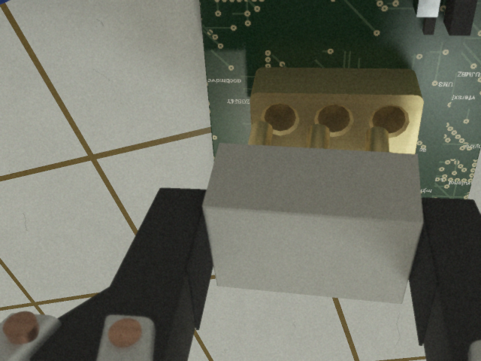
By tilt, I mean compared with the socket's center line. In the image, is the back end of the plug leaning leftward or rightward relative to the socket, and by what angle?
Leftward, 2.9°
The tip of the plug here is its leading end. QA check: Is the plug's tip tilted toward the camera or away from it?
The tip is tilted 9.3° toward the camera.
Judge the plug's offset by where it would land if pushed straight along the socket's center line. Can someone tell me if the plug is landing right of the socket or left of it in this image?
It's landing left of it.
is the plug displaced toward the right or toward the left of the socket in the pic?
toward the left
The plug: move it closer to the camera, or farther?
Farther
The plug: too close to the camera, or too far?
Too close
